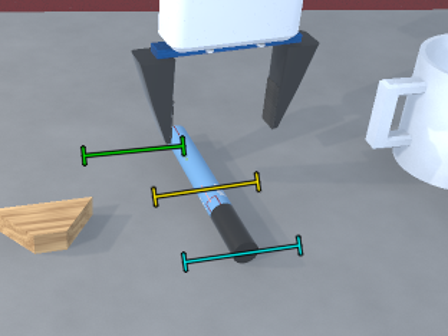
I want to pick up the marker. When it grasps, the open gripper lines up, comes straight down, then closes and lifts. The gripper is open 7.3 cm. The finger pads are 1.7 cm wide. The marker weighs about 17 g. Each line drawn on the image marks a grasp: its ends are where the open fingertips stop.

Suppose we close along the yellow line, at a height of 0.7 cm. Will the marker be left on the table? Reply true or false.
false
